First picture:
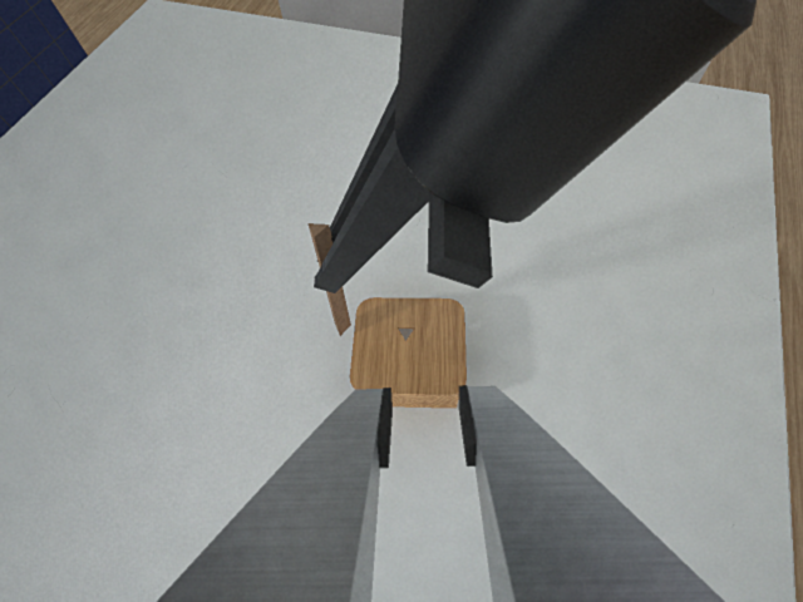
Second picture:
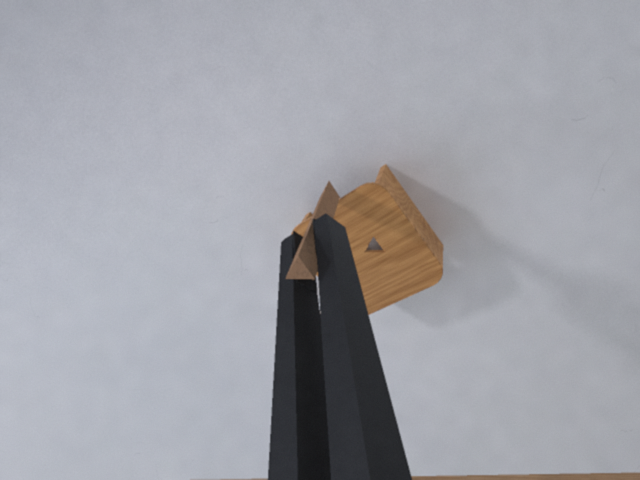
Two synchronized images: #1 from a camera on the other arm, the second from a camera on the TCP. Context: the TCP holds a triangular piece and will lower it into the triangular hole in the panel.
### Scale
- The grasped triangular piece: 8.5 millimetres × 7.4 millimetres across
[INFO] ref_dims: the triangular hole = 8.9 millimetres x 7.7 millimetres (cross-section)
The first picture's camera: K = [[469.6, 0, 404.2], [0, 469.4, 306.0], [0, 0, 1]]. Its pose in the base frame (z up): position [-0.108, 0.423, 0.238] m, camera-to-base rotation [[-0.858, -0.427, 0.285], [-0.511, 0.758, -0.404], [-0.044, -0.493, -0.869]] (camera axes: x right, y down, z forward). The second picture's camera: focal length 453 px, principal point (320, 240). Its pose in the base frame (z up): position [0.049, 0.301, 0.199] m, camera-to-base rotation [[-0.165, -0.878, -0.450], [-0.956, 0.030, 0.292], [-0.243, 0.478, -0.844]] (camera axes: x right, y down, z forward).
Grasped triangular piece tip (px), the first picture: (342, 328)
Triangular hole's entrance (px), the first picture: (406, 331)
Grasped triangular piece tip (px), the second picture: (329, 191)
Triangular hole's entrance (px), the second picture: (374, 247)
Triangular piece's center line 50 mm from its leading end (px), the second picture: (310, 242)
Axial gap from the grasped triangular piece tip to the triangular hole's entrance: 2 mm
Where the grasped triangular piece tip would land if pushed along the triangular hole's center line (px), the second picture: (330, 189)
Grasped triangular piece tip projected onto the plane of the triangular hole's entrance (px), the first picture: (342, 330)
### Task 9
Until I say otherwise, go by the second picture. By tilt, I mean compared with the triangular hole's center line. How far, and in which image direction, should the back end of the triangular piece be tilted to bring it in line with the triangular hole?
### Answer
4° to the left
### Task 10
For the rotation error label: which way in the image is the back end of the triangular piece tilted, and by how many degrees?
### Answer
Right, 4°
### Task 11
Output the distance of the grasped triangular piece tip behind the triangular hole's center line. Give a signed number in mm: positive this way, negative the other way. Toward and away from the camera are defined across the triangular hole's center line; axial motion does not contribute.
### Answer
-18
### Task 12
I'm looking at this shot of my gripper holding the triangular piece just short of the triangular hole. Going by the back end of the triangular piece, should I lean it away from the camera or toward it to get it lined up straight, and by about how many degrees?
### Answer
Away from the camera, 6°
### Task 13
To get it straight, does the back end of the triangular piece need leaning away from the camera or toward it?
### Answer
Away from the camera
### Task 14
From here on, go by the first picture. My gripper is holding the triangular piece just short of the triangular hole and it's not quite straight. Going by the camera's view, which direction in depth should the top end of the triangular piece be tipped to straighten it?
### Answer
Toward the camera
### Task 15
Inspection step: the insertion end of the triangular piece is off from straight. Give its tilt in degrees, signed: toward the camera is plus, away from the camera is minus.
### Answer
7°
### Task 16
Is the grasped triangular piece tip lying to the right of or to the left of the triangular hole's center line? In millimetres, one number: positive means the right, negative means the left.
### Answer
-31
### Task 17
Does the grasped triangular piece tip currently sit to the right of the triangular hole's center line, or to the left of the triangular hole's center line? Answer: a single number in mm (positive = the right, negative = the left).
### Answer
-31
